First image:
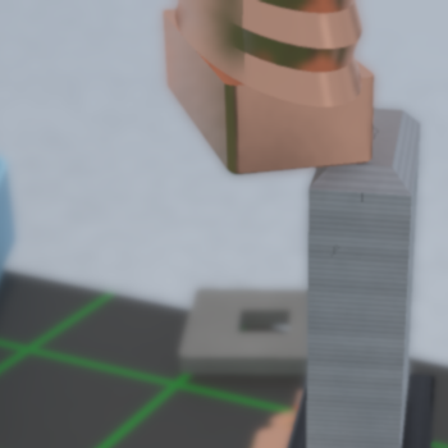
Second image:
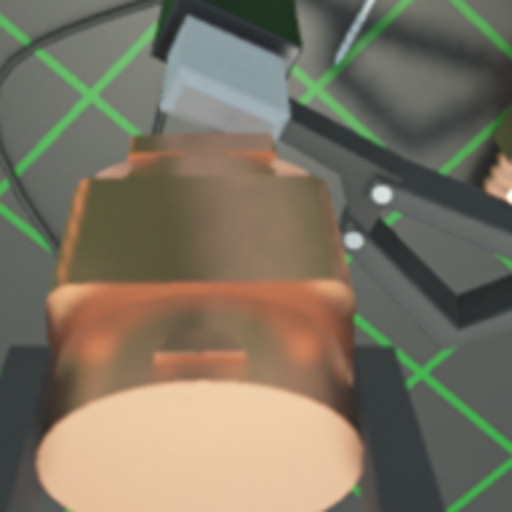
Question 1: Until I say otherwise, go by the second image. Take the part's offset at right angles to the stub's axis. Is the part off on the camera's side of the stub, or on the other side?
the other side

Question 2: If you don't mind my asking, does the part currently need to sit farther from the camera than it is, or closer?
closer

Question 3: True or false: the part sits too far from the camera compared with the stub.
True

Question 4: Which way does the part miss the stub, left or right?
left

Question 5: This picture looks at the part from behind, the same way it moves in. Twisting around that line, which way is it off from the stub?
Counterclockwise.

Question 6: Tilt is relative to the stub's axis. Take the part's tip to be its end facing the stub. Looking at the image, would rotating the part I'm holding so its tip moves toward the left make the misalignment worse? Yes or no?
Yes
